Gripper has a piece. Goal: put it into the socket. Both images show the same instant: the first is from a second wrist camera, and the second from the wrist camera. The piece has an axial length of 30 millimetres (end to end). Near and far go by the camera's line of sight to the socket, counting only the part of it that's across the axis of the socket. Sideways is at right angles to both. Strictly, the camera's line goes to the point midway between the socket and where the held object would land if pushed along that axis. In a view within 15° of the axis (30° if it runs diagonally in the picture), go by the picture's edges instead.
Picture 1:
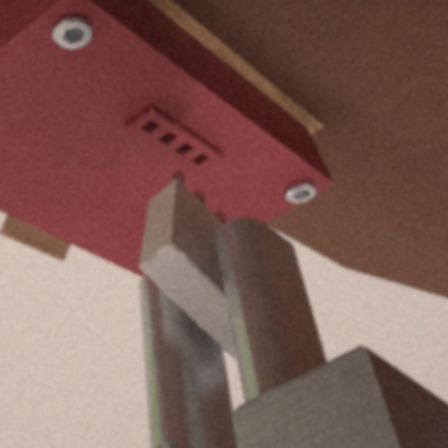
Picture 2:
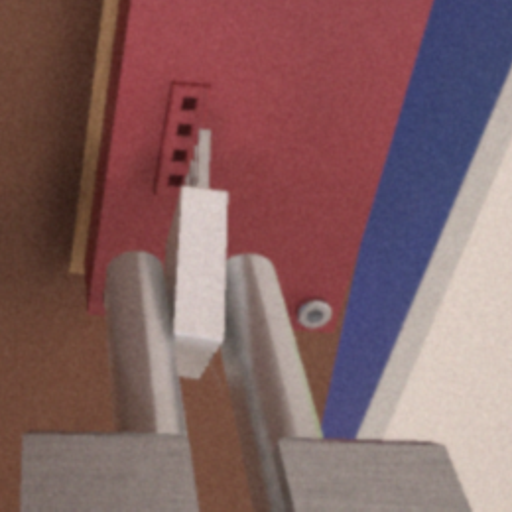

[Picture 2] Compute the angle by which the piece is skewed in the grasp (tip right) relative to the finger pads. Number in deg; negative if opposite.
8

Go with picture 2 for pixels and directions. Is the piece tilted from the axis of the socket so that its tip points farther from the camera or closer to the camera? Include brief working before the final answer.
If it were straight, the piece would be seen about 33° from end-on
It's seen about 62° from end-on
Its back end leans 62 - 33 = 29° farther from the camera, so its tip points closer to the camera
Answer: closer

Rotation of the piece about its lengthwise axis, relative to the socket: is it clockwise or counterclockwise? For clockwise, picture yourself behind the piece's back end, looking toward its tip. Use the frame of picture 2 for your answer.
counterclockwise

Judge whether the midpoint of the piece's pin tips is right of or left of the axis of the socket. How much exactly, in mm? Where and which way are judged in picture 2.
right, 1.7 mm

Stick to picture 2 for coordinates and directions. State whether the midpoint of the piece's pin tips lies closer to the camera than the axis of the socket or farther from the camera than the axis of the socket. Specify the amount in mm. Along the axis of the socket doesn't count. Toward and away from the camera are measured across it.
closer, 4.3 mm

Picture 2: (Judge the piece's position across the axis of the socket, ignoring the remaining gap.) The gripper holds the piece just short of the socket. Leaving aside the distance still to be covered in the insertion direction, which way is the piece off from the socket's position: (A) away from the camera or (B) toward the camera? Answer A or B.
B

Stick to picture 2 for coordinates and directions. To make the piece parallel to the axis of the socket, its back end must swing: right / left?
right

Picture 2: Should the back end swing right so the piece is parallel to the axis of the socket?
yes
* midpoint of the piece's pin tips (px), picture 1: x=209, y=204
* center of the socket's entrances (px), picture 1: x=176, y=144
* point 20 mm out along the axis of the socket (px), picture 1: x=206, y=239
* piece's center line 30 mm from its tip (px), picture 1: x=209, y=306
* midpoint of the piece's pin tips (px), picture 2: x=197, y=155
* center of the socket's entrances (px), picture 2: x=182, y=144
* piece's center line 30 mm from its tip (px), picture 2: x=187, y=354
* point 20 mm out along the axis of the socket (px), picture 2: x=204, y=213
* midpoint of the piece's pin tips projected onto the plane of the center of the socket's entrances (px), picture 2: x=185, y=120
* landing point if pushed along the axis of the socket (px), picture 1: x=192, y=153
